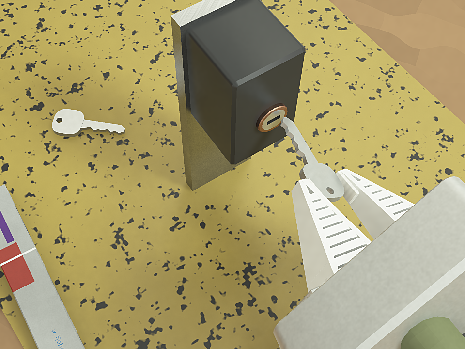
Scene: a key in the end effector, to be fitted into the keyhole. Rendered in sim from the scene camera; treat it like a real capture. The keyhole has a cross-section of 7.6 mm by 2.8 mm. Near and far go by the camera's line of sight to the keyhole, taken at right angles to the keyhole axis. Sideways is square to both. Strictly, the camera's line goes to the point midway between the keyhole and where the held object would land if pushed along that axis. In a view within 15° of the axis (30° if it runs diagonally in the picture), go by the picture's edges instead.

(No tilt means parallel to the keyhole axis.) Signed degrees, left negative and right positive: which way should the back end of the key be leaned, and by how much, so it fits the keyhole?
+9°

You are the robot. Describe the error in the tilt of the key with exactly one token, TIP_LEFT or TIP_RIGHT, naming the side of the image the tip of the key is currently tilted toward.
TIP_RIGHT

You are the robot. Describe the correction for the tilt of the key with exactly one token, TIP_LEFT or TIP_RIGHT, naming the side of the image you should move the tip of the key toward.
TIP_LEFT

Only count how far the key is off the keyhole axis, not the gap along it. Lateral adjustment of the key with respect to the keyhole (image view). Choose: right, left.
Left

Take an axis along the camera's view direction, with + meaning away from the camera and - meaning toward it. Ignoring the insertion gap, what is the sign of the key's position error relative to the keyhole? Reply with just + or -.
+

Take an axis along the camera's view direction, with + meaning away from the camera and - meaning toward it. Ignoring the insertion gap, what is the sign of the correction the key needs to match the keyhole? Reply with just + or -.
-

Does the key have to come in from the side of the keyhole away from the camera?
Yes

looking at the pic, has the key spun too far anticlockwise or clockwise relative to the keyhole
clockwise

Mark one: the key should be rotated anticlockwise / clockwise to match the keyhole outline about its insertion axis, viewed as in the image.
anticlockwise
